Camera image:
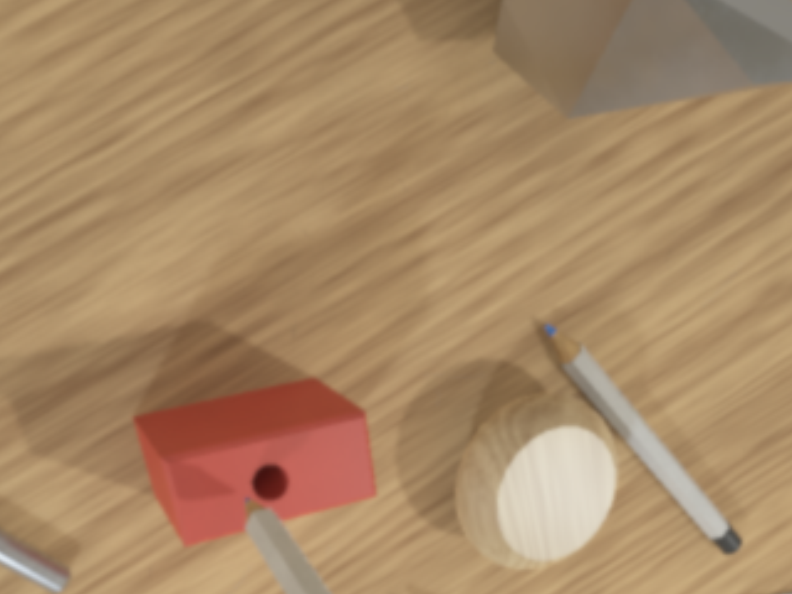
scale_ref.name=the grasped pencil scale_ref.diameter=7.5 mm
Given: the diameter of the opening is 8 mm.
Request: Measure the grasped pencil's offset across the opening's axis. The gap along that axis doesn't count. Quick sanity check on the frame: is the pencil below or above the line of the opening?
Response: Below

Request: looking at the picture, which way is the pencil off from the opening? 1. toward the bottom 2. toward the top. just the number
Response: 1

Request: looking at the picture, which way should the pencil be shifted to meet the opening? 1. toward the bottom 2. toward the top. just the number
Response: 2

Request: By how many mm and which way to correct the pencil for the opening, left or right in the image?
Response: 6 mm right

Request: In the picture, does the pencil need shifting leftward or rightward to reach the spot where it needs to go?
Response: It needs shifting rightward.

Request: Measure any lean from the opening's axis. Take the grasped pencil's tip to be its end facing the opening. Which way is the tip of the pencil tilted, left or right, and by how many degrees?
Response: Left, 1.6 degrees

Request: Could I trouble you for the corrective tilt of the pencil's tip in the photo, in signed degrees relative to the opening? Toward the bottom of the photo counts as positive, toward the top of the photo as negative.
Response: +9.5°

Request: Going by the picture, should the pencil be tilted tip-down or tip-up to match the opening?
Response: tip-down
